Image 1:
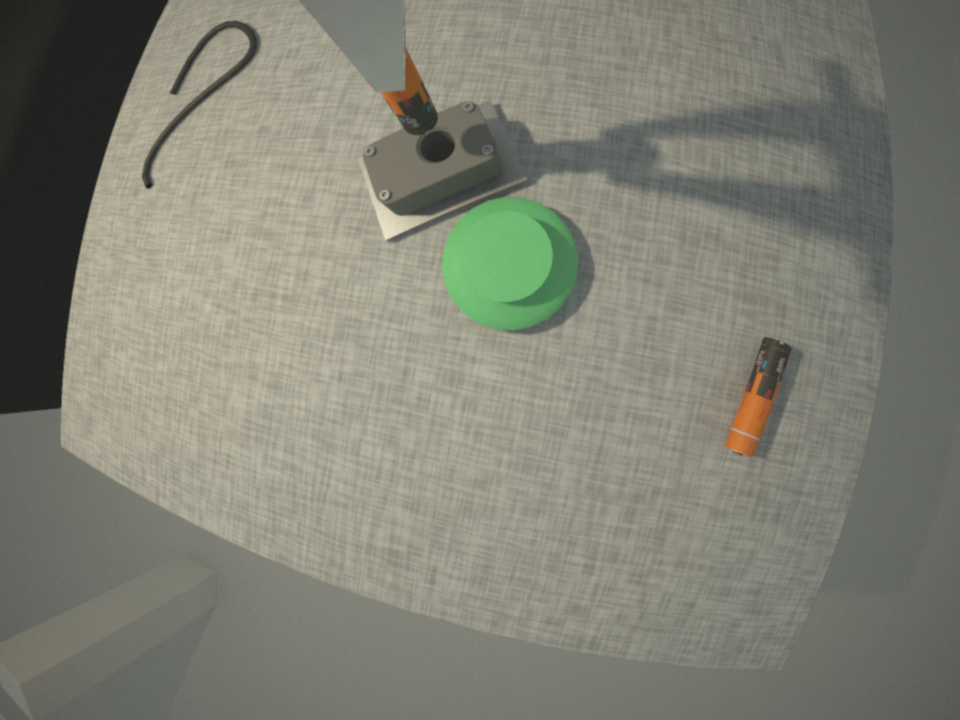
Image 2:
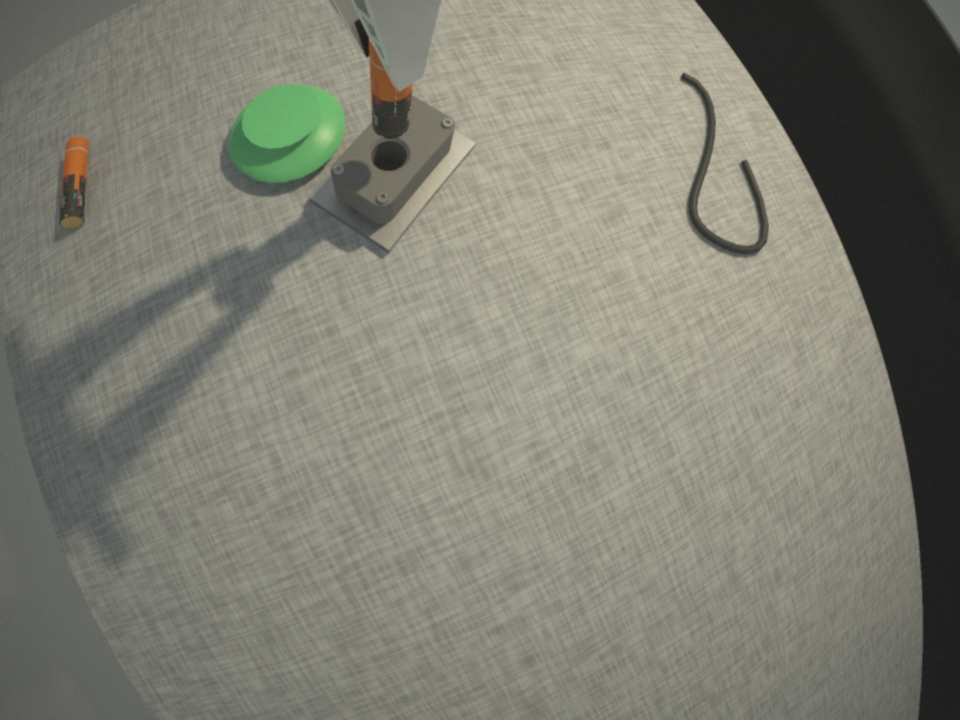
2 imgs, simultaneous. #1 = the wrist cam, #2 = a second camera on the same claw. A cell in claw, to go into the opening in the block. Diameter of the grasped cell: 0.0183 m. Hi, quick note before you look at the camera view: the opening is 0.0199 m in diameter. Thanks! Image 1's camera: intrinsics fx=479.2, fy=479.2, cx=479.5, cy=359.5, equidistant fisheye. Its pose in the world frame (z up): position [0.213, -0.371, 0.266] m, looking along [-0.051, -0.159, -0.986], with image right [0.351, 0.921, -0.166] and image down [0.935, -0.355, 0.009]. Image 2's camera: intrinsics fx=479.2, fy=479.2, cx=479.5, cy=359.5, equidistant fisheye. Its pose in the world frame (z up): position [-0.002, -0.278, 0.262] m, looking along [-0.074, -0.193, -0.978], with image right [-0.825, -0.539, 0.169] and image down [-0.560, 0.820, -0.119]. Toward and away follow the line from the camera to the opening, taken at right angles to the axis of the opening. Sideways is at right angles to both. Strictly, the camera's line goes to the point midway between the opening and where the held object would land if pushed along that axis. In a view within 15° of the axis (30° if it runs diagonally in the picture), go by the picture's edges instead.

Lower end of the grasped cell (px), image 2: (390, 123)
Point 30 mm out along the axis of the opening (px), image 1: (421, 120)
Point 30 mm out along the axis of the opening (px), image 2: (388, 123)
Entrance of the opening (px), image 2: (388, 154)
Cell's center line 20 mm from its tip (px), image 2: (391, 101)
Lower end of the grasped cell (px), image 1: (420, 119)
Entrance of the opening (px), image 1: (436, 144)
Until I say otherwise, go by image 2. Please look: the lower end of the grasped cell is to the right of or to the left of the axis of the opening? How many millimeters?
1 mm right
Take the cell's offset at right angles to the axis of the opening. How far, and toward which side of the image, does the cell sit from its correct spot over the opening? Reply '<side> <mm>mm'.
right 1mm
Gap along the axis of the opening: 30 mm
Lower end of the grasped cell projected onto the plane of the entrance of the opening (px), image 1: (435, 143)
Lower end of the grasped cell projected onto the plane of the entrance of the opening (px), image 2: (390, 154)
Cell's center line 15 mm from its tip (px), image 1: (411, 104)
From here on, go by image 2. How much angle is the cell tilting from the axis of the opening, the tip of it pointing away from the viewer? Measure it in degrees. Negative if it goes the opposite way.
2
